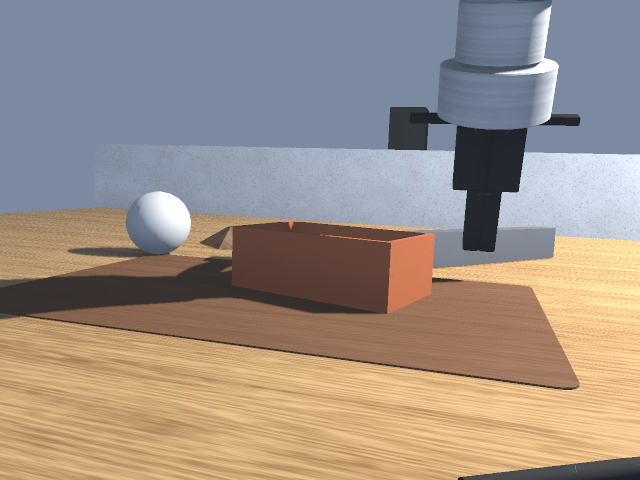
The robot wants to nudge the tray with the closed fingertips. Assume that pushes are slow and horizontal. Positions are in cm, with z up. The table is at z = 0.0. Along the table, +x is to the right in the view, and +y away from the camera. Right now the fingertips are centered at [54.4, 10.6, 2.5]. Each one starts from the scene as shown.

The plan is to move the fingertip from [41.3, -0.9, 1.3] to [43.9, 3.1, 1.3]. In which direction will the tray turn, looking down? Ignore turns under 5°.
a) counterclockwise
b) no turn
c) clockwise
a

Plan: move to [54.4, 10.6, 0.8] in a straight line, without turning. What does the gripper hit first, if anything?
Nothing

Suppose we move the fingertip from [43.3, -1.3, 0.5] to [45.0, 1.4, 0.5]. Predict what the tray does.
It slides, and turns counterclockwise by about 15° (seen from above).
